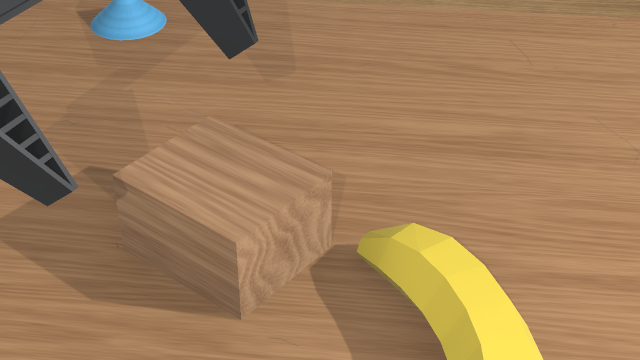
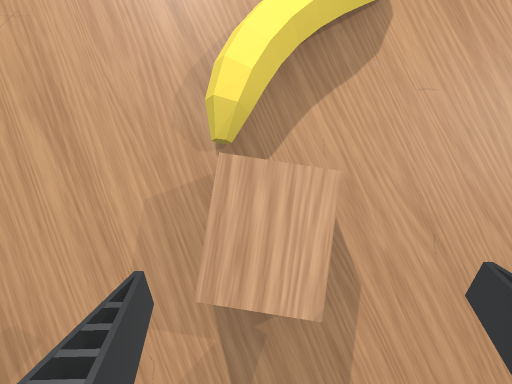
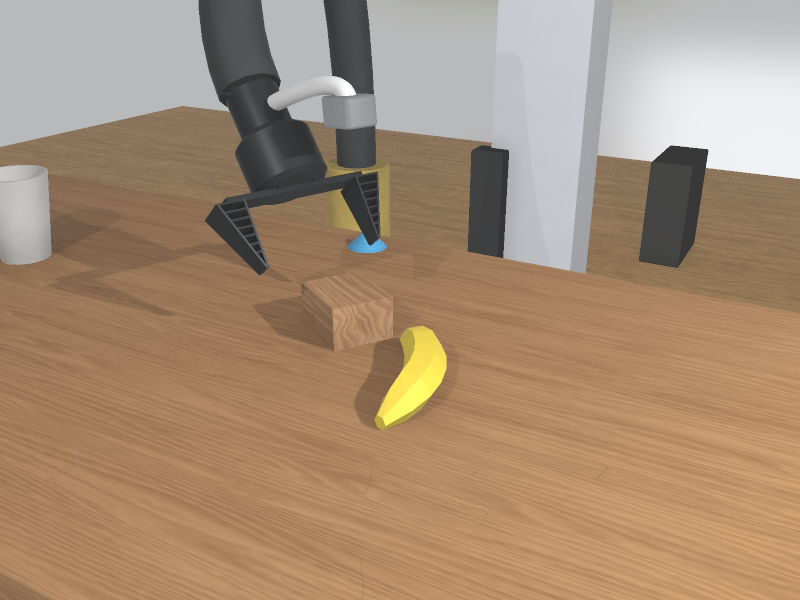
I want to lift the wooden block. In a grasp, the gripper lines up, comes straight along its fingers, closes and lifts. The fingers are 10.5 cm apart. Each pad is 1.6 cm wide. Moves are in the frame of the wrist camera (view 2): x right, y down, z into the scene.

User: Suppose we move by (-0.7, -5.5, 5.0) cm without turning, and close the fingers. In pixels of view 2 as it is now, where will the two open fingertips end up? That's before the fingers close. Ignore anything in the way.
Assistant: (170, 142) and (386, 137)

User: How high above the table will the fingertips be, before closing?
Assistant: 2.1 cm

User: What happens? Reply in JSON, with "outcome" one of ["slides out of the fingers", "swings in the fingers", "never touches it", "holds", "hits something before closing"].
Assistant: {"outcome": "holds"}

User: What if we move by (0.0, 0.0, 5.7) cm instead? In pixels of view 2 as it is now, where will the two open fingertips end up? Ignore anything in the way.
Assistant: (188, 252) and (394, 247)

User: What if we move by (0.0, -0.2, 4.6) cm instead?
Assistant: (182, 254) and (405, 248)

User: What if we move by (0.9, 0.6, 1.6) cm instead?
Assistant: (187, 291) and (467, 283)

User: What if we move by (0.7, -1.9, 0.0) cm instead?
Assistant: (170, 230) and (495, 221)
